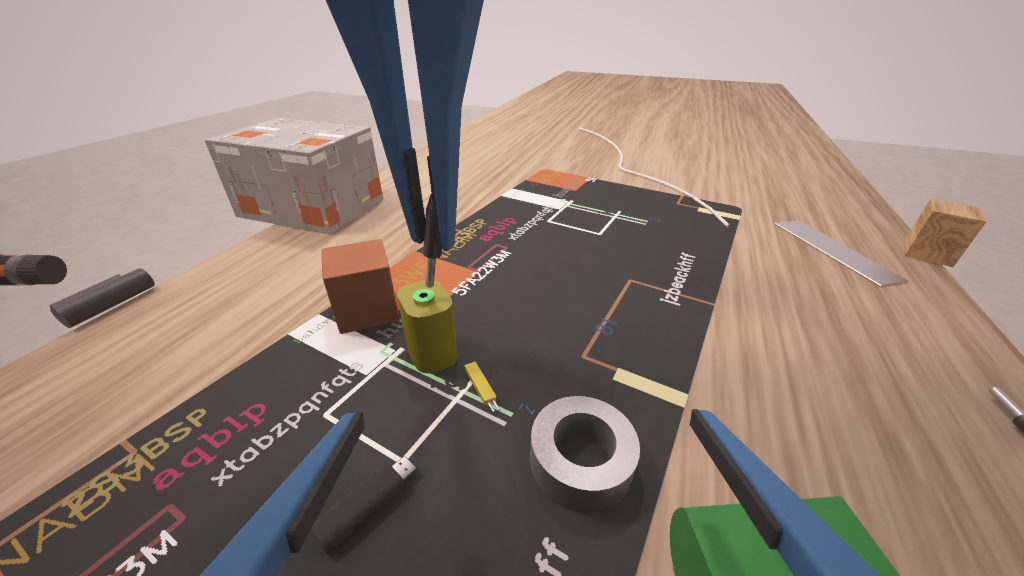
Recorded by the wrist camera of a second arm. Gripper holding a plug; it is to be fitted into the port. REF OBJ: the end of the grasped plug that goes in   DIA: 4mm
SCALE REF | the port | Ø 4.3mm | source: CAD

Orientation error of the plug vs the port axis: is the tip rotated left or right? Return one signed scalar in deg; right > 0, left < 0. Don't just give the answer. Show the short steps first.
Tip at (429, 286)
30 mm back along its center line: (434, 230)
If it were straight, that would be at (422, 230)
The difference has a component of 11.7 px right
At about 2.3 px/mm, that's 11.7 / 2.3 = 5.1 mm
Its back end leans asin(5.1 / 30) = 10° that way, so its tip points left
Answer: -10
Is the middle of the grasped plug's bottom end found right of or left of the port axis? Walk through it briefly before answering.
Tip at (429, 286), port at (423, 295)
Gap along the axis ≈ 4.4 mm
Pushed straight in, it lands at (430, 293)
Its miss has a component of 7.3 px right
Scale that way ≈ 2.09 px/mm
Offset = 7.3 / 2.09 = 3.5 mm
Answer: Right
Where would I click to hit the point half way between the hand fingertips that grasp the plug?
(433, 244)
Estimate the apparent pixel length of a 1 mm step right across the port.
2.1
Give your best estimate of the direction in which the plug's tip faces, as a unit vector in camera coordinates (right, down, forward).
[-0.18, 0.82, 0.55]
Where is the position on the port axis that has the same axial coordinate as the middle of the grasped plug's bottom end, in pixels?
(422, 287)
